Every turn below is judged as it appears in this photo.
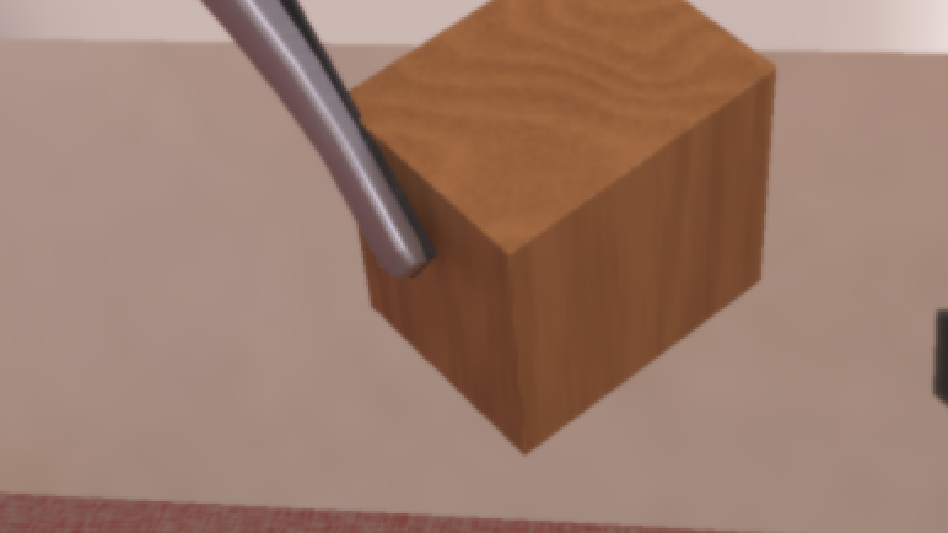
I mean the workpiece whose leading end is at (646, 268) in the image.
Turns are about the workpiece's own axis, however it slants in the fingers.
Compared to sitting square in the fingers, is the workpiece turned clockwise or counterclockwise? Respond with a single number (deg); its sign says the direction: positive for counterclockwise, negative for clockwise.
24.0
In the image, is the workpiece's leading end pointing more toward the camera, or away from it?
Toward
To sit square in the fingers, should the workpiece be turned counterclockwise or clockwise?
Clockwise
